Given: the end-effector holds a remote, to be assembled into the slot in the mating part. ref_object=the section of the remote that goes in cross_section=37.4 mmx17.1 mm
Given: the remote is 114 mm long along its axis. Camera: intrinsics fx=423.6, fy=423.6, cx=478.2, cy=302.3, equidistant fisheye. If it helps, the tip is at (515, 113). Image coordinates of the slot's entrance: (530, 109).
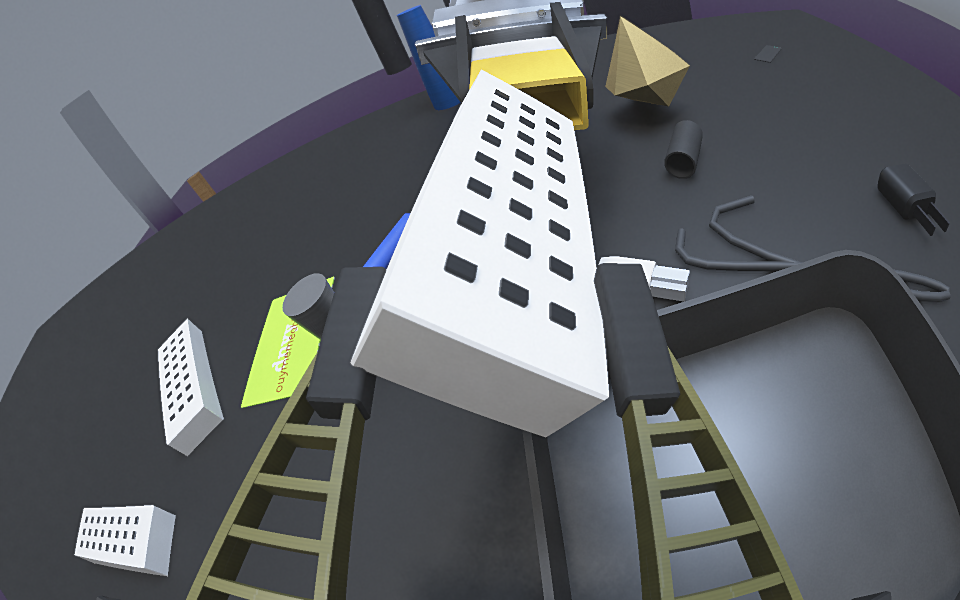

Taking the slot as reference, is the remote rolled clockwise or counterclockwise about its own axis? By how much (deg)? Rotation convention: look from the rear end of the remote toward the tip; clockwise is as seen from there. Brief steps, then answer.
Across its tip, its midline runs from (471, 89) to (558, 137)
Matched to the slot, that would run from (467, 118) to (566, 108)
So it's rolled about 38° clockwise
Final answer: Clockwise, 38°
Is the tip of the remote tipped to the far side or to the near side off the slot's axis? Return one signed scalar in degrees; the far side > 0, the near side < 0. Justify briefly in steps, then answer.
Tip at (515, 113)
50 mm back along its center line: (507, 177)
If it were straight, that would be at (529, 187)
The difference has a component of 13.0 px to the near side
At about 3.15 px/mm, that's 13.0 / 3.15 = 4.1 mm
Its rear end leans asin(4.1 / 50) = 5° that way, so its tip points to the far side
Final answer: 5
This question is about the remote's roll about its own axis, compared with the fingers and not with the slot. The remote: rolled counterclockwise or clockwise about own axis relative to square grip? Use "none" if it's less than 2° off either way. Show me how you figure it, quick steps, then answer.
Across its tip, its midline runs from (471, 89) to (558, 137)
Square in the fingers, that would run from (466, 112) to (566, 115)
So it's rolled about 30° clockwise
Final answer: Clockwise
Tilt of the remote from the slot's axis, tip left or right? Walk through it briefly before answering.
Tip at (515, 113)
50 mm back along its center line: (507, 177)
If it were straight, that would be at (529, 187)
The difference has a component of 19.1 px left
At about 3.77 px/mm, that's 19.1 / 3.77 = 5.1 mm
Its rear end leans asin(5.1 / 50) = 6° that way, so its tip points right
Final answer: Right
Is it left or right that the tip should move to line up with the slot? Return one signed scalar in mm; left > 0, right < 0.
-5.7
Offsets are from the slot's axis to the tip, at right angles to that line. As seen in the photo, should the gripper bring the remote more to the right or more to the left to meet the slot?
It should bring it more to the right.
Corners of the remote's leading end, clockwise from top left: (482, 71), (570, 121), (546, 153), (461, 107)
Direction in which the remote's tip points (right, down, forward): [0.12, -0.71, 0.69]
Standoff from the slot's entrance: 3.7 mm
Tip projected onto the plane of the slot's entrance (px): (515, 109)
